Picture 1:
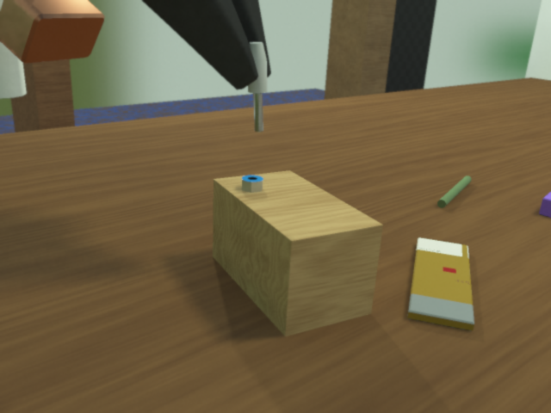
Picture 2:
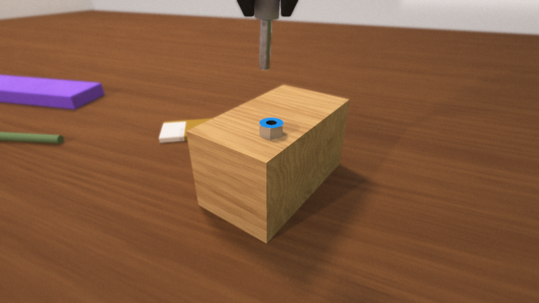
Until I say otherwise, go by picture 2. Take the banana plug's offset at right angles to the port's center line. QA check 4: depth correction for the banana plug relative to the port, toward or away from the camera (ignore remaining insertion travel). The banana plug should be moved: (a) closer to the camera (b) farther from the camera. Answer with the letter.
a

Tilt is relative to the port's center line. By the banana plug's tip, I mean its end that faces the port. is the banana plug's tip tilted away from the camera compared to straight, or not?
yes

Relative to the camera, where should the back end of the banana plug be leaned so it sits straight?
Away from the camera

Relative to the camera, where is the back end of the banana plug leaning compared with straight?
Toward the camera

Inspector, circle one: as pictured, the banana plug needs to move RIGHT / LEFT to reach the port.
Right

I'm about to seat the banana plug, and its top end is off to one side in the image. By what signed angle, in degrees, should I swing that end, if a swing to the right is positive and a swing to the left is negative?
-2°

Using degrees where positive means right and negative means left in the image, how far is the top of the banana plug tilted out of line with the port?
2°
